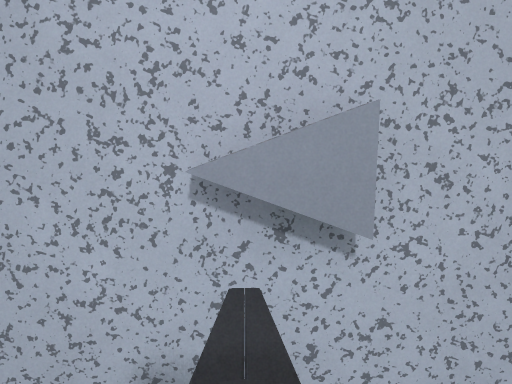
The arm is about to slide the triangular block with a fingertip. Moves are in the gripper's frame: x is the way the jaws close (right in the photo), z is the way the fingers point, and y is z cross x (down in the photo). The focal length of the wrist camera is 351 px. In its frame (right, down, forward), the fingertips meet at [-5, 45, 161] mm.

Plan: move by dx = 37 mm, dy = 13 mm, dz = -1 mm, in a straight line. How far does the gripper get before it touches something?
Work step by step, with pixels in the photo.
Path of the gripper's tip: [244, 291] to [323, 316]
Height above the table: 12 mm to 12 mm
Nothing is in the way.
Answer: All the way

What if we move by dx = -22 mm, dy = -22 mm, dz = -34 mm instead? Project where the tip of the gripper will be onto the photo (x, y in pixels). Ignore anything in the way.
[179, 284]

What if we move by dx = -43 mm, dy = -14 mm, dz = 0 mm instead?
[146, 264]

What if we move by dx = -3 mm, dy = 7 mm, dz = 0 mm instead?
[238, 304]
